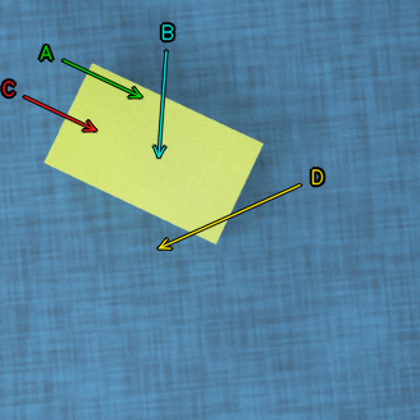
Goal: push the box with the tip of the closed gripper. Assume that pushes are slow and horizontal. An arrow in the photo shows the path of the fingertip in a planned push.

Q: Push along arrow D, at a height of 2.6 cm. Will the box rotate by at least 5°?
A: Yes
